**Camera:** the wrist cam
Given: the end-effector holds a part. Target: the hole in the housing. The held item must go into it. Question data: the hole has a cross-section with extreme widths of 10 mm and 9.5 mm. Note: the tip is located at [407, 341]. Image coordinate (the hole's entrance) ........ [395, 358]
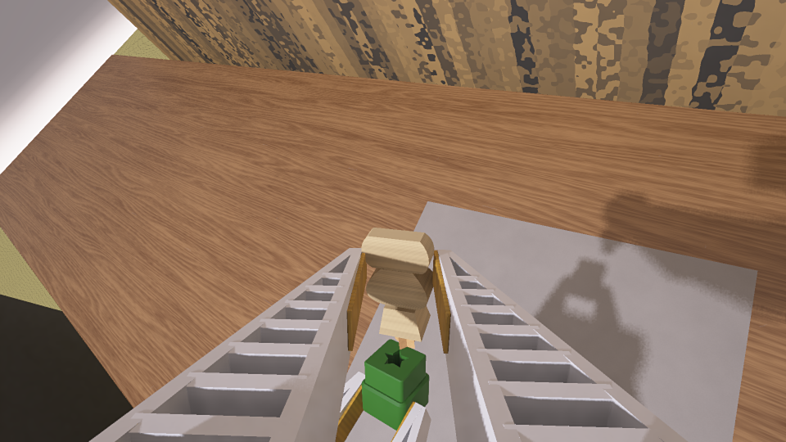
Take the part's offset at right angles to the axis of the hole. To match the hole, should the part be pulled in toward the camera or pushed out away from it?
Pushed out

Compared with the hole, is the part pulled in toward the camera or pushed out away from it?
Pulled in

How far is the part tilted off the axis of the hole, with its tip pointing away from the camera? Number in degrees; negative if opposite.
9

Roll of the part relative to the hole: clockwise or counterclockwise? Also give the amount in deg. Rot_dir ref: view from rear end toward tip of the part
16° counterclockwise

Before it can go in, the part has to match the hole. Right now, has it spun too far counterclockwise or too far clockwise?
counterclockwise

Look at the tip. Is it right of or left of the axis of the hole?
Right

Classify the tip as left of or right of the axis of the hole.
Right

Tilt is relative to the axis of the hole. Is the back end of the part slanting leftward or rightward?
It slants leftward.

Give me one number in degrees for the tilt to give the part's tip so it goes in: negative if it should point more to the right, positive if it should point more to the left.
+4°

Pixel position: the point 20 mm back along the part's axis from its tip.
[402, 300]

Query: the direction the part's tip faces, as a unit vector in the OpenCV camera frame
[0.09, 0.86, 0.51]

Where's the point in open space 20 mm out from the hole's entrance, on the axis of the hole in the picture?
[395, 314]

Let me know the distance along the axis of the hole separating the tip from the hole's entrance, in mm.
10.2

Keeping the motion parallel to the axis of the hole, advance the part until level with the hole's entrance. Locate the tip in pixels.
[407, 363]
